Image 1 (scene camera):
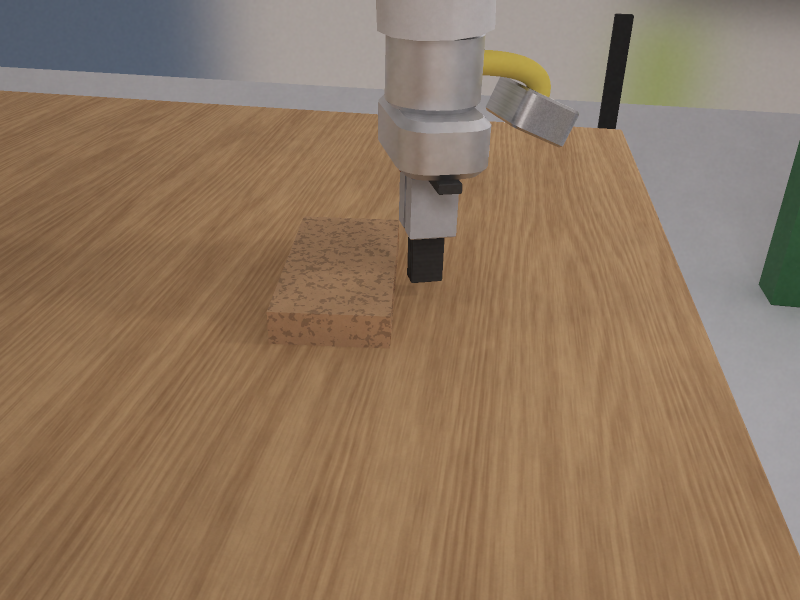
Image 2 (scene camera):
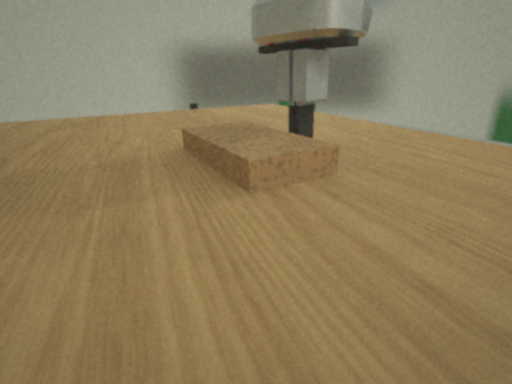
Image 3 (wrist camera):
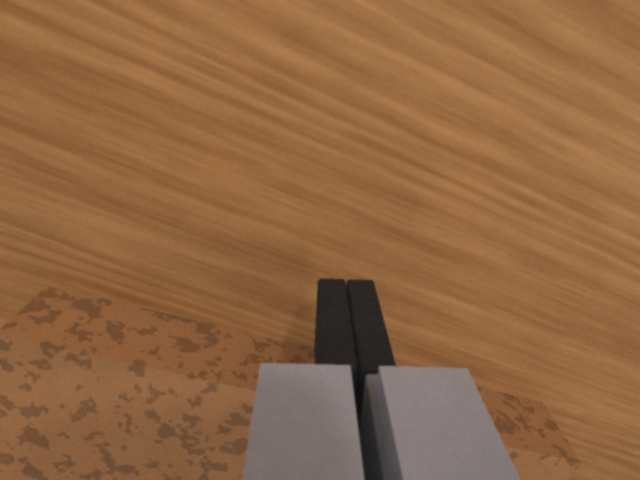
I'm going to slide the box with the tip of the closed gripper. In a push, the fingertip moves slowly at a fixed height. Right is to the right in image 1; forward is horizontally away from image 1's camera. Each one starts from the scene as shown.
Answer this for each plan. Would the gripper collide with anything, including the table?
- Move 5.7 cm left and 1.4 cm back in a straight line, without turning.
Yes.
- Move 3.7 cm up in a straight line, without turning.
No.
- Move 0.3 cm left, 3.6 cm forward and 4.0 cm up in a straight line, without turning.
No.
